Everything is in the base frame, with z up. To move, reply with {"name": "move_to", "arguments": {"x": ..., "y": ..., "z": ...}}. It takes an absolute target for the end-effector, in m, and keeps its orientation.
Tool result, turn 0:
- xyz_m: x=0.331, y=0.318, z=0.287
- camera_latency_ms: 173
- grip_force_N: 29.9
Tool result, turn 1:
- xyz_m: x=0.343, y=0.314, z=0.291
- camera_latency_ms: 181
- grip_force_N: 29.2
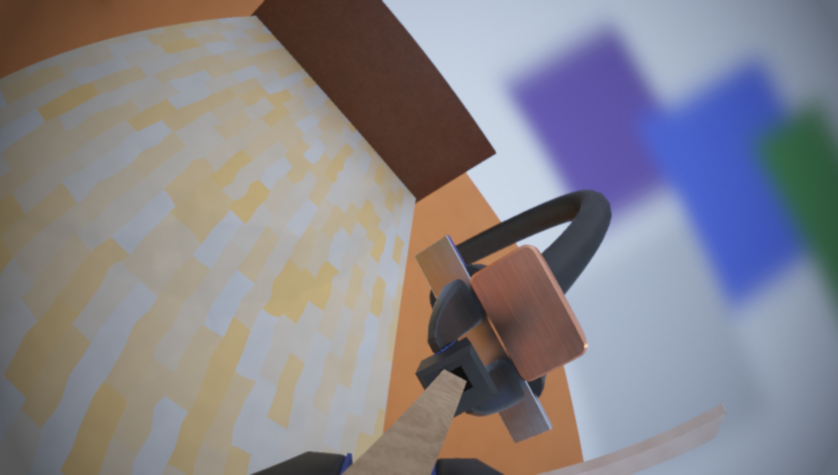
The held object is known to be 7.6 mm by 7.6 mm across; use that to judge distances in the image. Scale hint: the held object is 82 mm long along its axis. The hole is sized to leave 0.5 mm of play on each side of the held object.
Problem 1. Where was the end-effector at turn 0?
x=0.331, y=0.318, z=0.287
